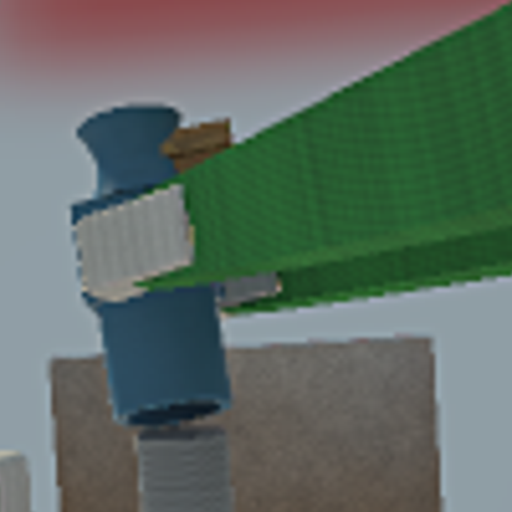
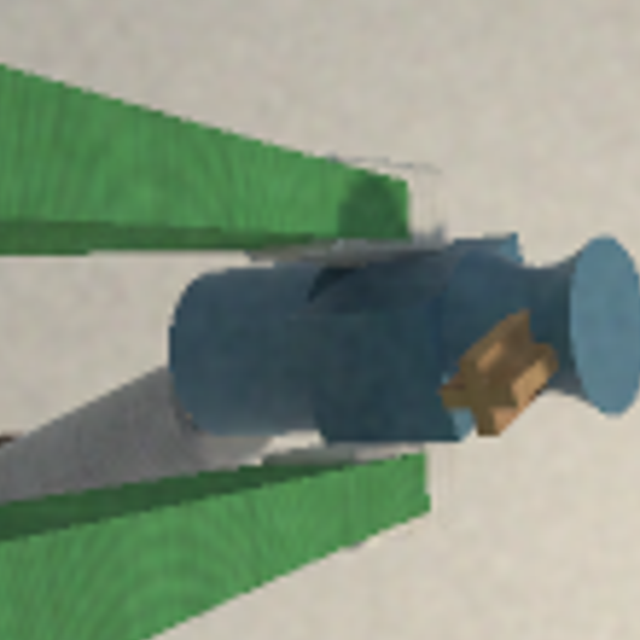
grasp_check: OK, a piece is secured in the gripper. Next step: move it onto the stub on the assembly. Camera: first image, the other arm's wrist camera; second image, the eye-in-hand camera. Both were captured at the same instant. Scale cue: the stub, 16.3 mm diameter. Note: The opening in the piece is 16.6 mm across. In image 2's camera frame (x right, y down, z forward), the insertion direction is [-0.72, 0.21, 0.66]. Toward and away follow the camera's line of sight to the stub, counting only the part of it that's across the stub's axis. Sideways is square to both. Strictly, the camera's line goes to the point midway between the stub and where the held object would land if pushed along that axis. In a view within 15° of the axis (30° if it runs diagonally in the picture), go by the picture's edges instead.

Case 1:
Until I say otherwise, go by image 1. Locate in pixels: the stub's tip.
(181, 427)
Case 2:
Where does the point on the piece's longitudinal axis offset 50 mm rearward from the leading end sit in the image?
(132, 143)
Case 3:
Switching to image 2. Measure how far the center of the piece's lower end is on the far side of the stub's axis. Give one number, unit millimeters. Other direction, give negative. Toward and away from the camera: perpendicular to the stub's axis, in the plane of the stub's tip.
-1
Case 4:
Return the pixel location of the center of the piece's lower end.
(222, 353)
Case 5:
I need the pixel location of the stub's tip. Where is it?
(230, 403)
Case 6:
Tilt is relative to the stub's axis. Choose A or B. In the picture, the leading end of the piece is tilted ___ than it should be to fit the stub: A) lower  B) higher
B
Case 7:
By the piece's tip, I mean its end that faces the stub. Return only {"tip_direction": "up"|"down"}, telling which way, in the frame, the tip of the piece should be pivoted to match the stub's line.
{"tip_direction": "down"}
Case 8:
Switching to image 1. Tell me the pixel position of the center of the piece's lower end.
(174, 414)
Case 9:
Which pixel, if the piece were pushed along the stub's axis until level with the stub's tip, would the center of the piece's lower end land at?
(175, 432)
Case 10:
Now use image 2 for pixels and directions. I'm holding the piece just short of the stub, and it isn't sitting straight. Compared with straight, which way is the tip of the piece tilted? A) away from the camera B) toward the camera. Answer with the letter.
B
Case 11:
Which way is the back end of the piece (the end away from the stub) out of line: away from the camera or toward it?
Away from the camera
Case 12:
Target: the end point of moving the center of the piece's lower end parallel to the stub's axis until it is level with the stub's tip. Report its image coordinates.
(207, 360)
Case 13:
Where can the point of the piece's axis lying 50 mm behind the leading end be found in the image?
(583, 327)
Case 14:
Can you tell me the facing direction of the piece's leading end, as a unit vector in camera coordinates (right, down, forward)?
[-0.88, 0.02, 0.47]
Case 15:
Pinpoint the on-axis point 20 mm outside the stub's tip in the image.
(328, 362)
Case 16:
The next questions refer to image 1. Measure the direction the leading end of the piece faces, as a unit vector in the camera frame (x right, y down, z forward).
[0.14, 0.96, -0.23]
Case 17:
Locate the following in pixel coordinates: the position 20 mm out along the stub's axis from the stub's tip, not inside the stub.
(173, 314)
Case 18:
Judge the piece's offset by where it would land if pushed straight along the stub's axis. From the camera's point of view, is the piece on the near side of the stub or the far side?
The near side.
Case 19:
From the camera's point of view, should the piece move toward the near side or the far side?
Toward the far side.
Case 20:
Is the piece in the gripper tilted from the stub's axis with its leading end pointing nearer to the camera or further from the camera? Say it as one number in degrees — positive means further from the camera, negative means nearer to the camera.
-17.3
